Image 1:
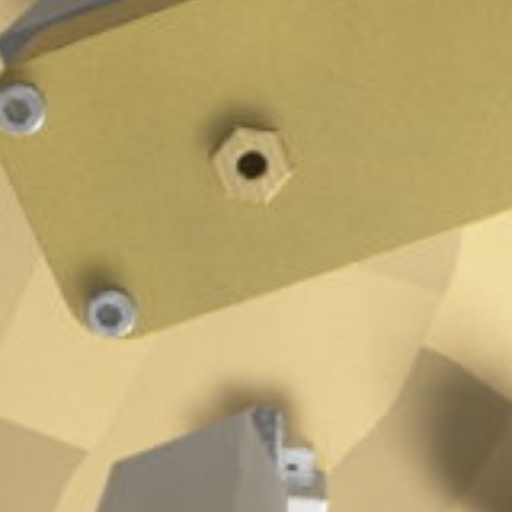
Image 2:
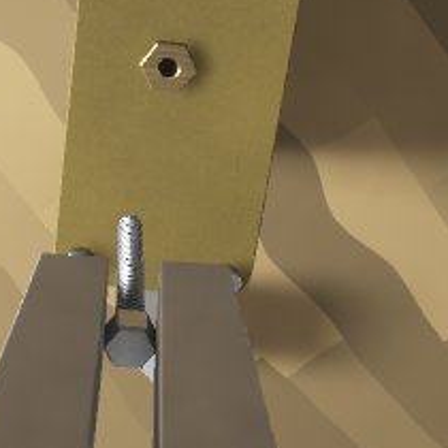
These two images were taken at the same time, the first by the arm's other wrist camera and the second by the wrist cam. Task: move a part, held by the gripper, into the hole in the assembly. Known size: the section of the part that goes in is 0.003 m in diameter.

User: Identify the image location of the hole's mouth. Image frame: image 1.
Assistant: (251, 166)
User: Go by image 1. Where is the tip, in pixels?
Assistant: (264, 420)
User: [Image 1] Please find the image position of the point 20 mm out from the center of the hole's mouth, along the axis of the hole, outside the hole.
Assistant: (247, 231)
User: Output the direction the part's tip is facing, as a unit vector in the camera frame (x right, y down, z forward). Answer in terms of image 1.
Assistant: [0.03, -0.18, 0.98]
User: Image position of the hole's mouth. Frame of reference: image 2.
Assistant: (168, 68)
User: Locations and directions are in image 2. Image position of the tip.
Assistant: (130, 225)
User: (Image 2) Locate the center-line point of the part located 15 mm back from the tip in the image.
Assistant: (130, 318)
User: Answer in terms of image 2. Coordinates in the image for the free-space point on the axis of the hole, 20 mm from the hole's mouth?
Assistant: (168, 119)
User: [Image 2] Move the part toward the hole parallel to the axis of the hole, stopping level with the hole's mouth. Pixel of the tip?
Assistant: (142, 66)
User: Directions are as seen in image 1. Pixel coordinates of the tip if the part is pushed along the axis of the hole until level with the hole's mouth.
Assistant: (266, 199)
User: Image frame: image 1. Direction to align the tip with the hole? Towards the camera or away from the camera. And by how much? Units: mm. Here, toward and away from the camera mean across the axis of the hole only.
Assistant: towards, 4.4 mm
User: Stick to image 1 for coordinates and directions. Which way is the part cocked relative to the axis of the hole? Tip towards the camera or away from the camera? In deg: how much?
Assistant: Can't tell exactly from this view: probably between 19 degrees towards and 21 degrees away. A closer look or another angle would help.
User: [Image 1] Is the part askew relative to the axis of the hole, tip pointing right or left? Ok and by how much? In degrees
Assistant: Can't tell exactly from this view: probably between 14 degrees left and 26 degrees right. I'd look again from closer, or from another side.
